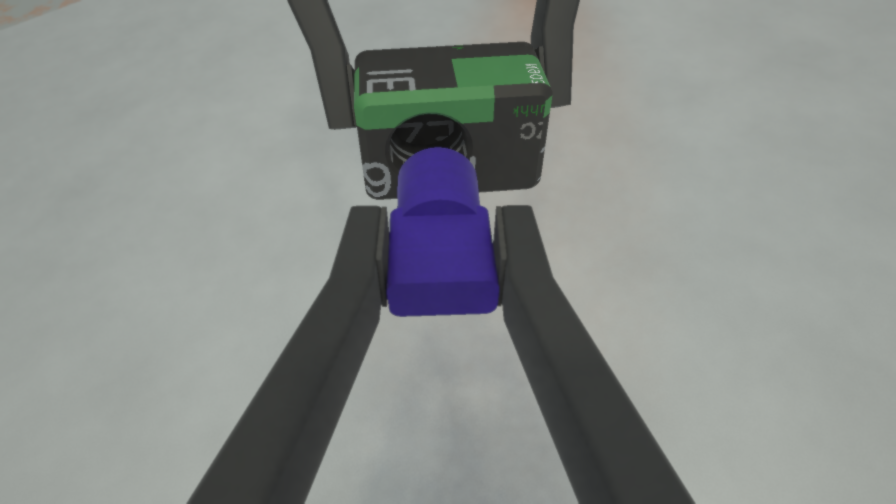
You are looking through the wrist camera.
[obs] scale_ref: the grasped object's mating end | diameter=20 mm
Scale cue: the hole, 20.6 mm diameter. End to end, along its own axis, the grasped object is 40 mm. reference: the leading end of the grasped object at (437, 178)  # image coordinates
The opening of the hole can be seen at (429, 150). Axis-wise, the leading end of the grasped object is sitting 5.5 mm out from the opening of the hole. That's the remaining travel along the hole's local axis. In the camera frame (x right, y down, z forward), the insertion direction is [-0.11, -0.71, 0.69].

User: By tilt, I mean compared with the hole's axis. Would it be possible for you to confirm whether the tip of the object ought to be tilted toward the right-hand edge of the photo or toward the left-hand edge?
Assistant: It ought to be tilted toward the left-hand edge.

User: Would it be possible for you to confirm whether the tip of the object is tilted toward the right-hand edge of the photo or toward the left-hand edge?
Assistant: It is tilted toward the right-hand edge.

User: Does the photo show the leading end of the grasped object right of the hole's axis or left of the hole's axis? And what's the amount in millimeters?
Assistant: 1 mm right

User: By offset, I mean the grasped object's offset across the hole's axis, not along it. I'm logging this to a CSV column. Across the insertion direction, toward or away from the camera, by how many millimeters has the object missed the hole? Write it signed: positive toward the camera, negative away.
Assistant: -5

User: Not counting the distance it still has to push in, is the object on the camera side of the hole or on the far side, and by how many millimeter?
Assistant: On the far side, 5 mm.

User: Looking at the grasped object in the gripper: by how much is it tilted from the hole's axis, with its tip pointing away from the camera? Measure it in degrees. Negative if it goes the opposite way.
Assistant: +1
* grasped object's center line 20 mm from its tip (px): (439, 232)
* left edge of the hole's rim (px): (389, 156)
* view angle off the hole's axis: 36°
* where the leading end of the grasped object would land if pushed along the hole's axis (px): (435, 165)
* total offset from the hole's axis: 5 mm
